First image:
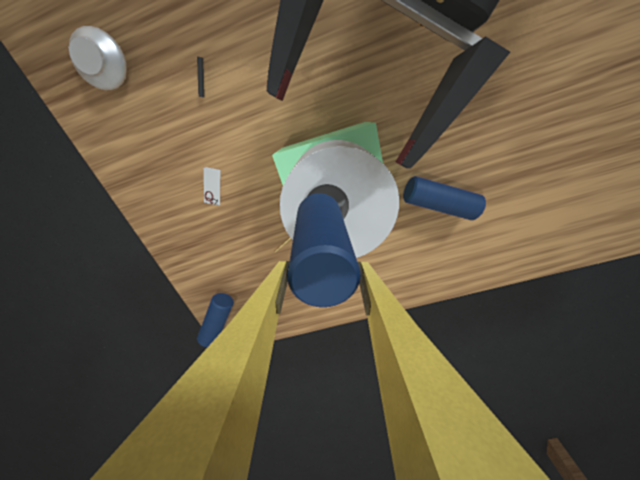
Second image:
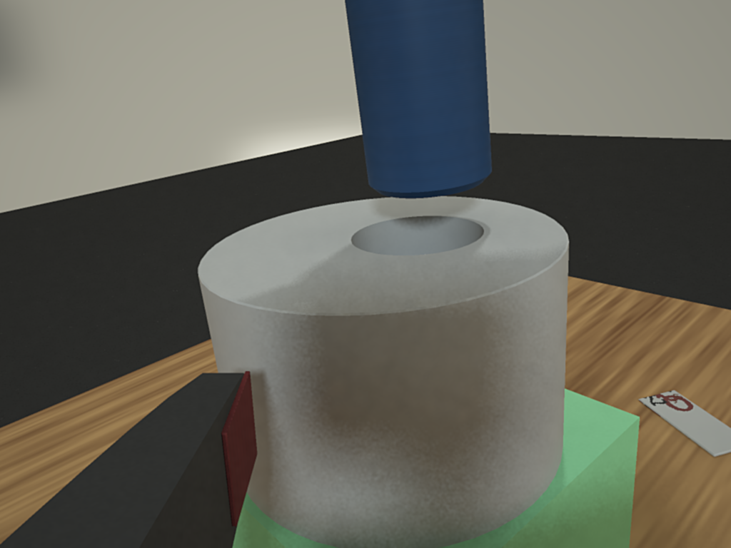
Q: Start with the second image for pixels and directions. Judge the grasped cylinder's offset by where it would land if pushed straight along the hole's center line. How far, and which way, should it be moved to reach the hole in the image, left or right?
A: 4 mm left
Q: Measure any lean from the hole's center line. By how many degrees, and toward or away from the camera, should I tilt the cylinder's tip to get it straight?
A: 2 degrees, toward the camera.
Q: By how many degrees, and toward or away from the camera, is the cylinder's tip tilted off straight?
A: 2 degrees, away from the camera.
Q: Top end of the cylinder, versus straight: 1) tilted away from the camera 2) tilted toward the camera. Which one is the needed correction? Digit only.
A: 1
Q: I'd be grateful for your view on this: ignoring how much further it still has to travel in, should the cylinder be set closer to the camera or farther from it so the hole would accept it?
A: closer
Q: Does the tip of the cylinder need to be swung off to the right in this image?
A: No.
